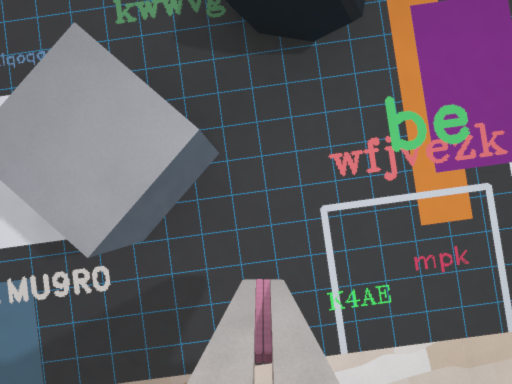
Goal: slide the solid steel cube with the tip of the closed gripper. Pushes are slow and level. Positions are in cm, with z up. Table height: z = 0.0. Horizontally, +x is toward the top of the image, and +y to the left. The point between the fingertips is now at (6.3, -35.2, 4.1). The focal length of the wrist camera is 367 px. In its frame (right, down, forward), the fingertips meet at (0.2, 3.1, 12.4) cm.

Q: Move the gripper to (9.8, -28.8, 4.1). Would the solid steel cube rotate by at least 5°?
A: Yes

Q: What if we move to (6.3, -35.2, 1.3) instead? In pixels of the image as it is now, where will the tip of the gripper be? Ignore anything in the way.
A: (263, 268)

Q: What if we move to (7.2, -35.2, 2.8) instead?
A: (263, 251)
